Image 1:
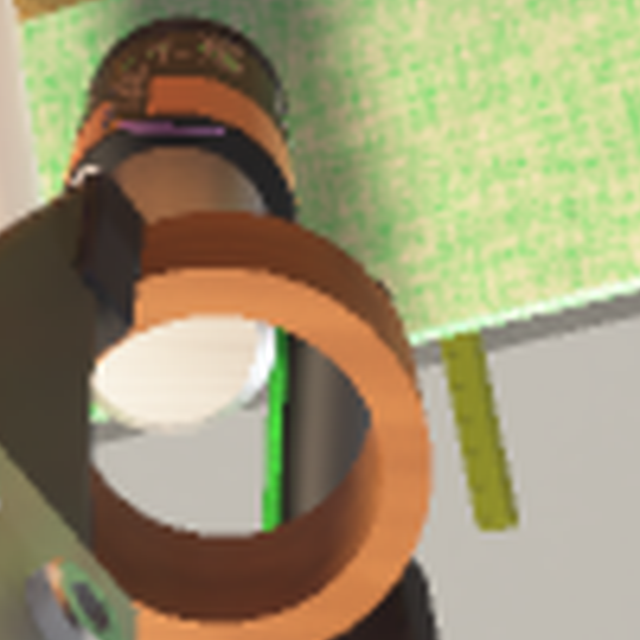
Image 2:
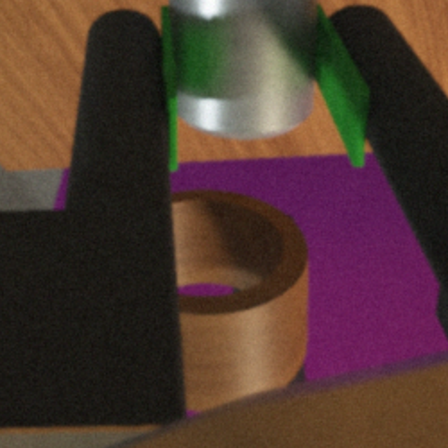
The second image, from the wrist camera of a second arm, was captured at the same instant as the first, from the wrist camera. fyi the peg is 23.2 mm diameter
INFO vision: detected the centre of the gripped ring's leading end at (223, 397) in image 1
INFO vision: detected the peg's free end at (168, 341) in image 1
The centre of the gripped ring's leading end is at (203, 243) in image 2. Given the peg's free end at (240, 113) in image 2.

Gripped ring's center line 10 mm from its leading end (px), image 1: (220, 435)
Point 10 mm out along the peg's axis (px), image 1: (166, 375)
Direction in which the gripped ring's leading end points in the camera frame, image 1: [0.02, -0.29, 0.96]
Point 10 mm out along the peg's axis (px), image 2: (239, 168)
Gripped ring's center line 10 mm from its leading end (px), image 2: (204, 291)
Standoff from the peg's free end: 27.0 mm
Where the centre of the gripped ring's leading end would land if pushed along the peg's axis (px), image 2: (203, 102)
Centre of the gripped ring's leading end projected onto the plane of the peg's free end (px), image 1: (223, 302)
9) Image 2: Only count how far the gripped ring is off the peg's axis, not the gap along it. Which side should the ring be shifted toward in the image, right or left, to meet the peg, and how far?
Right, 6.1 mm
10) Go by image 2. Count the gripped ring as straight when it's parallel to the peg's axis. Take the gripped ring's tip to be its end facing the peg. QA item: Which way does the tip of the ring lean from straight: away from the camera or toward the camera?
The tip leans 2° toward the camera.
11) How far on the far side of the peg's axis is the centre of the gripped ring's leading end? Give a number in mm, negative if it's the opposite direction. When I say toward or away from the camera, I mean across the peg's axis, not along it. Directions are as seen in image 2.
4.0
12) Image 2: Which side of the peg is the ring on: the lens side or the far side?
the far side
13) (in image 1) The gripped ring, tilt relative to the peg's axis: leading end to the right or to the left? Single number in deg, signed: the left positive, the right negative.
-2
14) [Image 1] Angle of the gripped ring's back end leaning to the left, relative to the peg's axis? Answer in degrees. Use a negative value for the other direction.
2
